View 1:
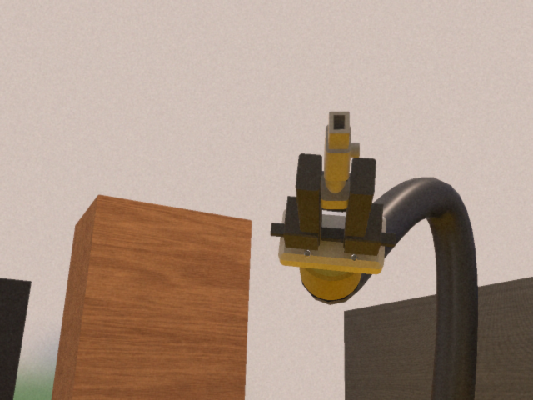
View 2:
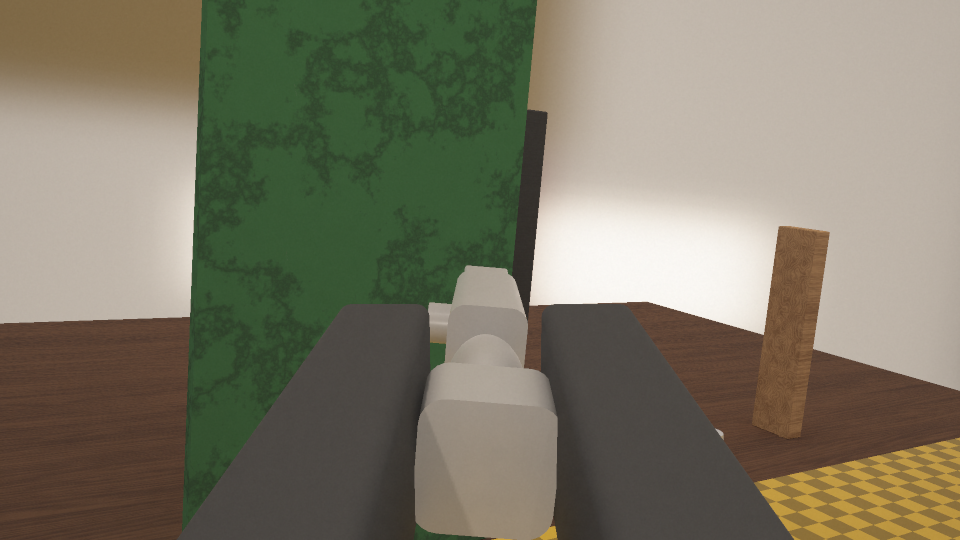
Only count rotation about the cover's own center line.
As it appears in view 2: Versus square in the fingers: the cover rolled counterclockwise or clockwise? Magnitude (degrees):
clockwise, 5°
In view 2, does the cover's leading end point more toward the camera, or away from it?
away
